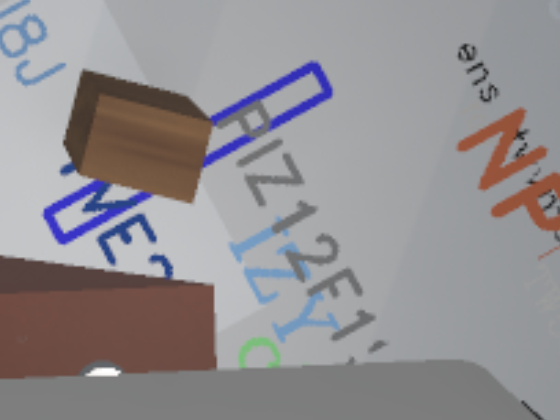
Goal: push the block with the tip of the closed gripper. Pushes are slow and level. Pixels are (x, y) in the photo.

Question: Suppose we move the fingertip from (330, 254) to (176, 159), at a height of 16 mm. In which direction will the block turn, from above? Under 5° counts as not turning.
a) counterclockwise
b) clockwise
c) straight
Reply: c
